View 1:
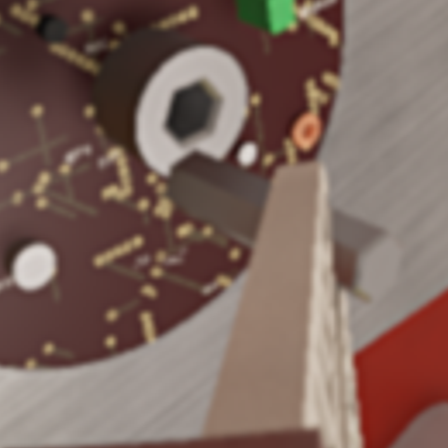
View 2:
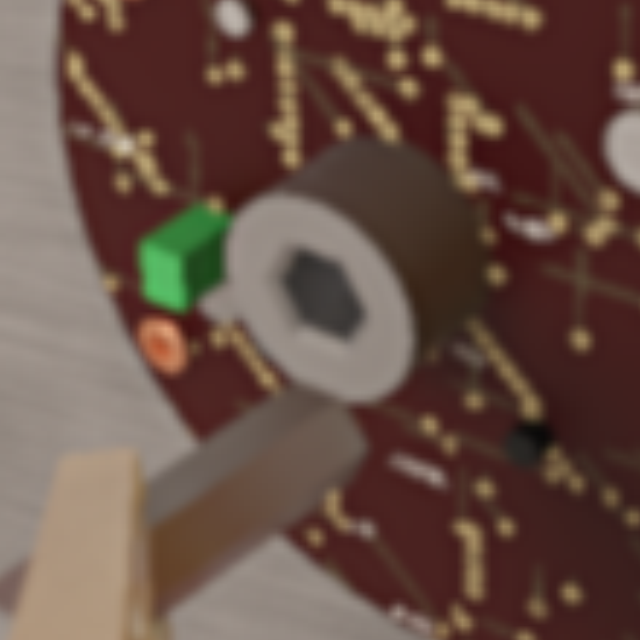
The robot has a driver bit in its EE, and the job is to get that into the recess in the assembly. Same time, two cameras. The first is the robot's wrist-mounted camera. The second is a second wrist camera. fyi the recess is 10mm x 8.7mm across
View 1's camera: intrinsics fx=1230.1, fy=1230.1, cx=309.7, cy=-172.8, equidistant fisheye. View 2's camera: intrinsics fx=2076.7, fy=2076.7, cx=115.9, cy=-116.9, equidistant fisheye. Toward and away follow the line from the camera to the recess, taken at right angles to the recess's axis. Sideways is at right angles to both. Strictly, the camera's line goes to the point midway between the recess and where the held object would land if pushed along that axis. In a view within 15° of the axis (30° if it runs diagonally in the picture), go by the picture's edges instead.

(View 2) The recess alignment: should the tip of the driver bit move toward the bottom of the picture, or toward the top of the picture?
Up
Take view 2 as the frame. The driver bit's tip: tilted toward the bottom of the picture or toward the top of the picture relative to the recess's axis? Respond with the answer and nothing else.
Down
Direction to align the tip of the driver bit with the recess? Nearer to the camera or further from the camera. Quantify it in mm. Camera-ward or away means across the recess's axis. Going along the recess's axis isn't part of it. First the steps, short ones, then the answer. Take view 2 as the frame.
View 2: tip at [328, 427], recess at [316, 300]
View 1: tip at [186, 179], recess at [193, 113]
Let g be the gap along the axis, d the offset away from view 2's camera, and s the offset downward in view 2
s ≈ 9.1 mm
In view 2 it looks 5.5 mm out along the axis: 0.77 g + 0.64 d - 0.02 s = 5.5
In view 1 it looks 8.8 mm across the axis (down is positive): -1.0 d + 0.05 s = 8.8
Solving: g = 14.3 mm, d = -8.3 mm
So: Further, 8.3 mm
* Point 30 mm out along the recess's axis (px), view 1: [327, 180]
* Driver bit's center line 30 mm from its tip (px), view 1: [347, 253]
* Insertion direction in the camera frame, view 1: [-0.67, -0.14, 0.73]
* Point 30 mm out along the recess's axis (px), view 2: [86, 474]
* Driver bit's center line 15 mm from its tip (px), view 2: [198, 518]
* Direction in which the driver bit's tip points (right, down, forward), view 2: [0.73, -0.32, 0.61]
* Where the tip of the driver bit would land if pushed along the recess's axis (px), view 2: [429, 342]
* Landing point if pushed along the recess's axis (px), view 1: [128, 145]
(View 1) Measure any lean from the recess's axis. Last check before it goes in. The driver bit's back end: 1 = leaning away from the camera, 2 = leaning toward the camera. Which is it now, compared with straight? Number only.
1
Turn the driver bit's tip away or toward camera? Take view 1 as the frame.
away
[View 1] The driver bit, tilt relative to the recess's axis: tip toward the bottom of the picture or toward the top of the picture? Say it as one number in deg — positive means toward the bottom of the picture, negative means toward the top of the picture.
+3
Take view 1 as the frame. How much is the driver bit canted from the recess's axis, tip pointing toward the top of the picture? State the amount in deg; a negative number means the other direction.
-3
